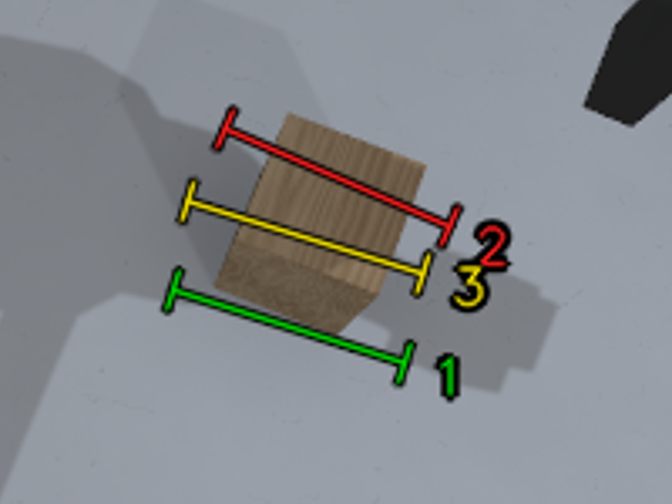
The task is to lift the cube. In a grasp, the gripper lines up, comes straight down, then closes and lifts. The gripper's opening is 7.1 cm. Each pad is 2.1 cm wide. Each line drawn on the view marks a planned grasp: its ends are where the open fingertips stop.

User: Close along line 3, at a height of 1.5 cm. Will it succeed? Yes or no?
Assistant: Yes
